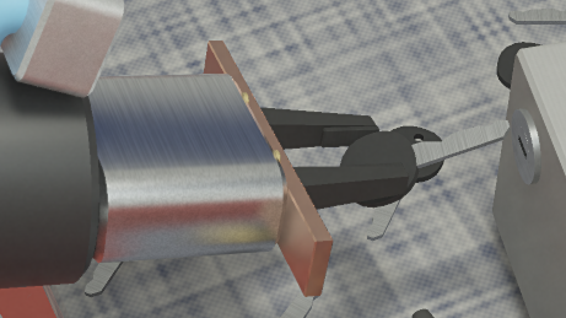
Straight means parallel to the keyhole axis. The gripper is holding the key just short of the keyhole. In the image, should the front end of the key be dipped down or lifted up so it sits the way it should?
down

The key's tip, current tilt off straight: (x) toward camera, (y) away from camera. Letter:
x

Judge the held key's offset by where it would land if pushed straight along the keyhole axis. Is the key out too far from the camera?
No

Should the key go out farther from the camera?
Yes

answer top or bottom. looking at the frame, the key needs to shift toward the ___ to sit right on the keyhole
bottom

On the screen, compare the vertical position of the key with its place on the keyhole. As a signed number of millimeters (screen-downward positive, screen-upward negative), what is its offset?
-8.1 mm

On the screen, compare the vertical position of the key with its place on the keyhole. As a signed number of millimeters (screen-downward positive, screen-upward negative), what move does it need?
+8.1 mm
